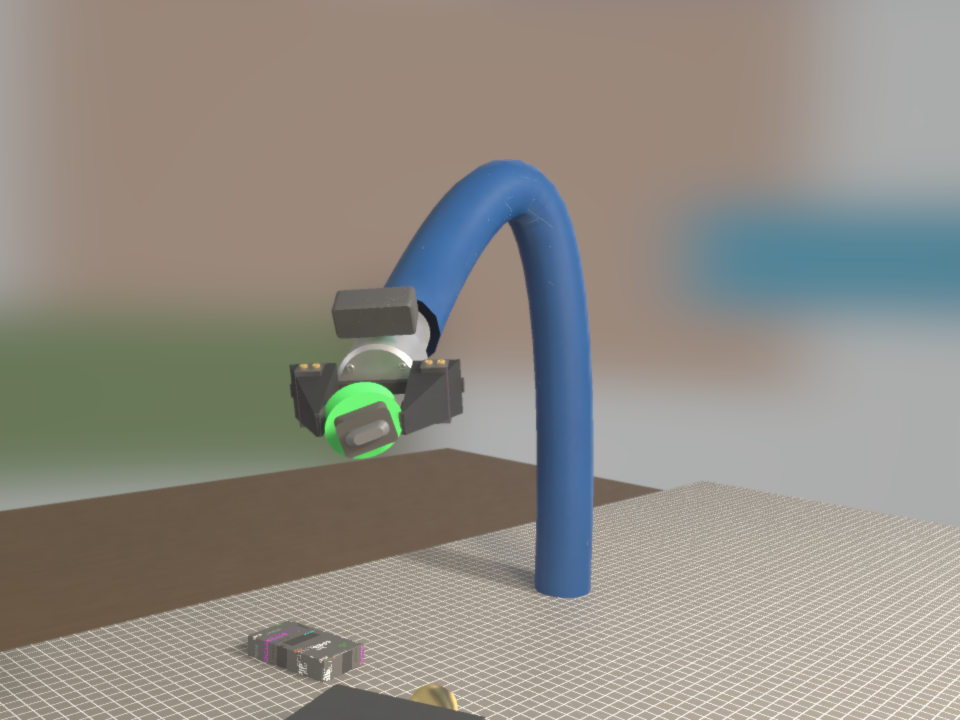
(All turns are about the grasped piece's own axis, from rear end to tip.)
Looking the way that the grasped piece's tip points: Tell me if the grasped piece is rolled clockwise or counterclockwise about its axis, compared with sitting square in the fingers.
Clockwise

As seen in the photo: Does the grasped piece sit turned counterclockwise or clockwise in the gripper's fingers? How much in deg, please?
16° counterclockwise

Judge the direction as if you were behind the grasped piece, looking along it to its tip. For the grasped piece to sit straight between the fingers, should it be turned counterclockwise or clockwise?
Counterclockwise

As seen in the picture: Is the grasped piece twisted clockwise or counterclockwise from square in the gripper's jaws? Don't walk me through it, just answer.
Counterclockwise
